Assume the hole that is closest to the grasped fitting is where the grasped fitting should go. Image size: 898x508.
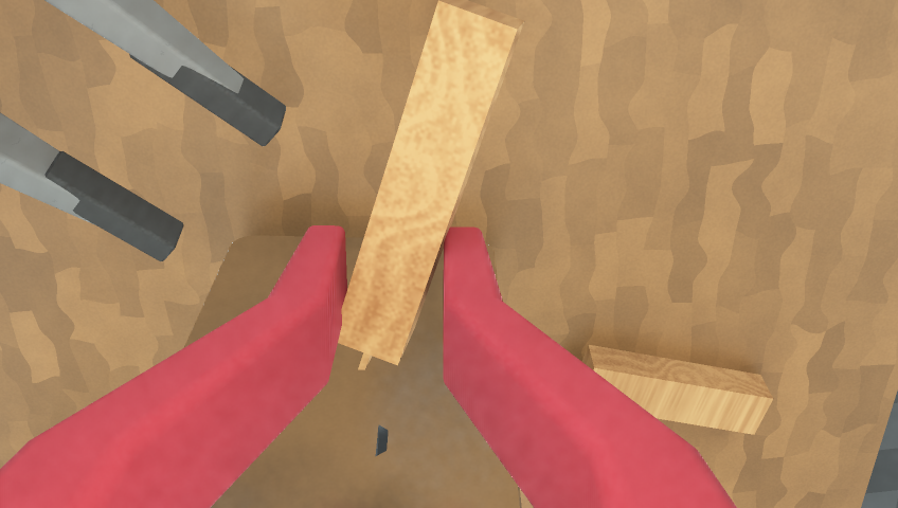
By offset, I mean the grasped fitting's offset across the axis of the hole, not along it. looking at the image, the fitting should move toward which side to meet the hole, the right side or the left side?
the right side
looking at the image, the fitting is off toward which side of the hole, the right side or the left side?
the left side
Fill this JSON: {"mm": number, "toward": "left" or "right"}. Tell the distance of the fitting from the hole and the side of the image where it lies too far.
{"mm": 3, "toward": "left"}
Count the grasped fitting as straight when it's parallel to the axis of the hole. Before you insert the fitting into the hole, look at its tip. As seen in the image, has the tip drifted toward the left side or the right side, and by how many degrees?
The left side, 17 degrees
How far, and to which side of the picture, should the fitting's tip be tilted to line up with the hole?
17° to the right
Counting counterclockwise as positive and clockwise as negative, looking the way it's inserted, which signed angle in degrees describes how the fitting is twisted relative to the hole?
-11°
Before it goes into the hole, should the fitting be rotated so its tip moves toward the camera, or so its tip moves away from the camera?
It should be rotated so its tip moves away from the camera.
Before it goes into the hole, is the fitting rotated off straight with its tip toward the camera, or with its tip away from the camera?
It's rotated with its tip toward the camera.
